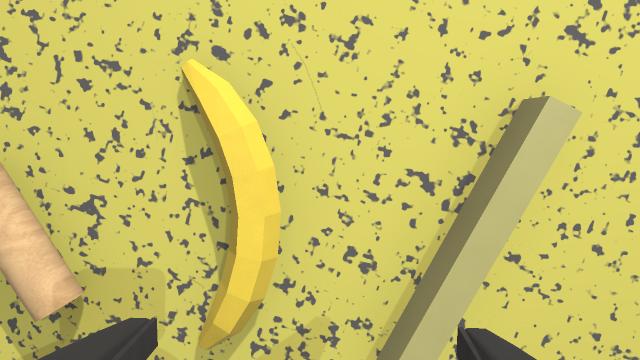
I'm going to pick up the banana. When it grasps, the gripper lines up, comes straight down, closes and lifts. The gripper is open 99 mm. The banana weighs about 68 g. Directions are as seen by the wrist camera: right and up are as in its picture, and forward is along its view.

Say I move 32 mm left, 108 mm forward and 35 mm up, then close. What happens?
It's held firmly, and lifts cleanly.

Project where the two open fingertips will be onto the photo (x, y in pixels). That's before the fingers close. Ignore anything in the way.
(173, 206) and (341, 209)

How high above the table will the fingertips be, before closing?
5 mm

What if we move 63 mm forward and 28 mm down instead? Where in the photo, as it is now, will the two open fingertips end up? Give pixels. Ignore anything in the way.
(207, 343) and (414, 350)

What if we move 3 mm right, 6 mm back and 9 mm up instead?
(159, 310) and (471, 319)
